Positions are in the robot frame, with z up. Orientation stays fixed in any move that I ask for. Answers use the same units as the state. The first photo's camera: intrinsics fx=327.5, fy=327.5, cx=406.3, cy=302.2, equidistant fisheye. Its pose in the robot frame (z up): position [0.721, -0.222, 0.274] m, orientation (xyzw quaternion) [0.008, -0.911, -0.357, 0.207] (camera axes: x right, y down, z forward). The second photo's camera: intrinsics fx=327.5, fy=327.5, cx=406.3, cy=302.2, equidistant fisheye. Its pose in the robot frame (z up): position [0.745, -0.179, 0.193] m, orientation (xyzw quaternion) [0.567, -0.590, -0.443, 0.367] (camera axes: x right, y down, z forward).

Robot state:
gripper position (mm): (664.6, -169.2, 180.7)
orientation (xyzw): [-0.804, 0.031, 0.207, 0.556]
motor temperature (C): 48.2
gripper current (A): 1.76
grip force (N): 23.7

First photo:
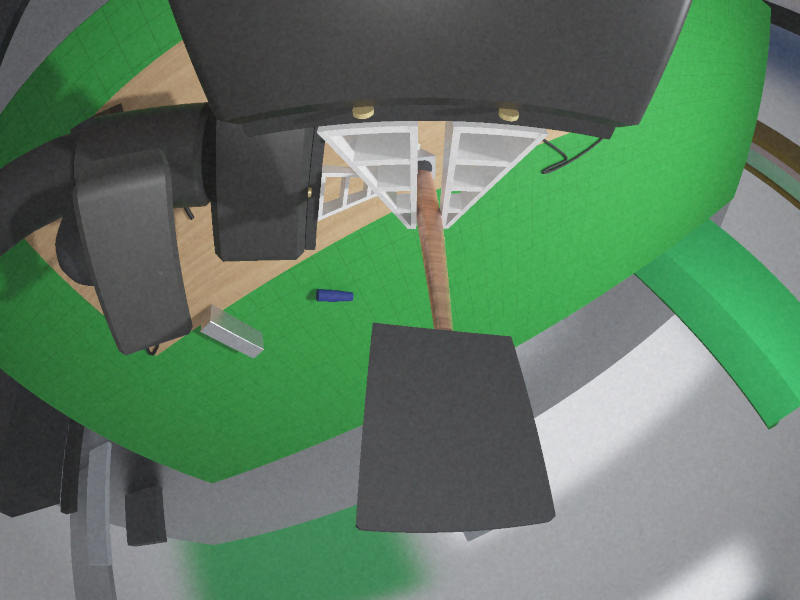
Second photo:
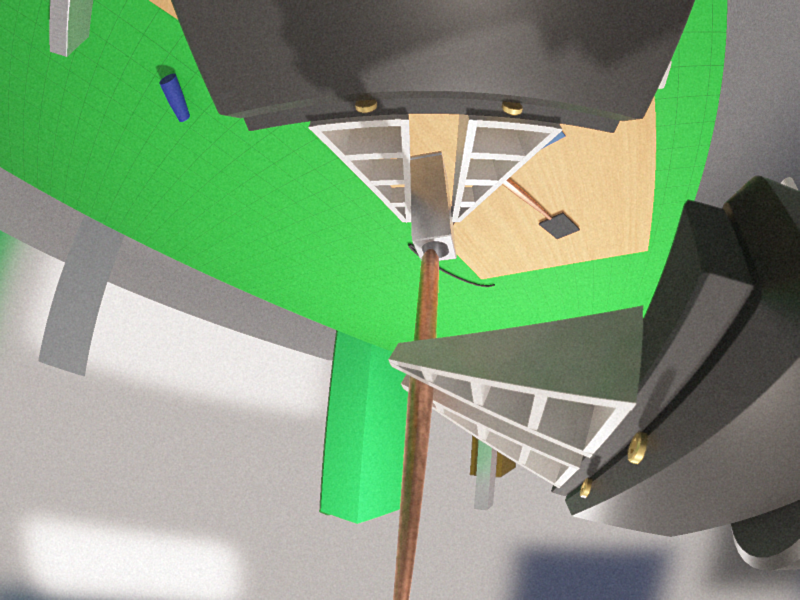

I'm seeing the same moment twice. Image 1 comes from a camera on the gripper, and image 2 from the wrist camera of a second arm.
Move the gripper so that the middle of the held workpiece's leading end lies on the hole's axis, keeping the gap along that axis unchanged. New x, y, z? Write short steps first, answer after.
Now at (664.6, -169.2, 180.7)
Move by (0.5, -1.6, -0.2)
x: 664.6 + 0.5 = 665.1
y: -169.2 - 1.6 = -170.8
z: 180.7 - 0.2 = 180.5
=> (665.1, -170.8, 180.5)
